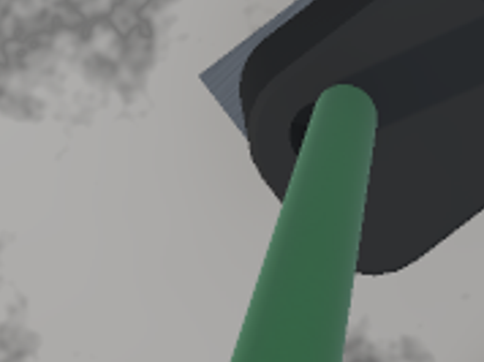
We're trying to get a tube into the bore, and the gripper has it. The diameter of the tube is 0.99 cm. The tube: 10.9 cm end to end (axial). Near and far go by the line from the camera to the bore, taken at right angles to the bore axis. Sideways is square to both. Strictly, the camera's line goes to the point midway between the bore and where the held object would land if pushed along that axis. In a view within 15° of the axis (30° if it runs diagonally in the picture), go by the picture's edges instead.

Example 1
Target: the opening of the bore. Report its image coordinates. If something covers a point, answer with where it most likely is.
(323, 134)

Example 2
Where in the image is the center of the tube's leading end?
(345, 115)

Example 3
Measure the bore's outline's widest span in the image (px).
69 px

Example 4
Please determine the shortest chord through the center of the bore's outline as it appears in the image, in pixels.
68 px

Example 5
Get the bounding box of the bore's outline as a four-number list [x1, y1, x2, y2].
[289, 100, 358, 169]

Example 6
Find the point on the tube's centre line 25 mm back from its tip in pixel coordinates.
(331, 173)

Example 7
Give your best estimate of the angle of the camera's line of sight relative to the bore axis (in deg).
22°

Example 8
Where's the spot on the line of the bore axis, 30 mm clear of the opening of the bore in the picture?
(355, 218)

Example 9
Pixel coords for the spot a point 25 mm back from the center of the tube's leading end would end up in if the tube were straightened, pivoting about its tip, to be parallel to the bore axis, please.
(375, 180)

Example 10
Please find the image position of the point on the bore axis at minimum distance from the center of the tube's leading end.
(326, 141)

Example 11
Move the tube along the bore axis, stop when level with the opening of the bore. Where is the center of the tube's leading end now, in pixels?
(342, 109)

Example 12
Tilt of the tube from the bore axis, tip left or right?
Right

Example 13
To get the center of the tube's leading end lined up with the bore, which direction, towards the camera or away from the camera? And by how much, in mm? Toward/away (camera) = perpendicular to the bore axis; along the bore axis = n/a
Away, 3 mm

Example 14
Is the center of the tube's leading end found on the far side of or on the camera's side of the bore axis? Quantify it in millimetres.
Camera's side, 3 mm

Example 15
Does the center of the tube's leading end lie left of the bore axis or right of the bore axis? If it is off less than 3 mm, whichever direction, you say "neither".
Right

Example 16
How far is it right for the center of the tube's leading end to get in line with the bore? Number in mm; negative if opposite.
-4

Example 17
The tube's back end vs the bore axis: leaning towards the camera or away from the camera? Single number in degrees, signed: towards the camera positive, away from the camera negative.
7

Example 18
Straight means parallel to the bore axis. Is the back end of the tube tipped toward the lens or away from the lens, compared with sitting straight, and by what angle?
Toward the lens, 7°
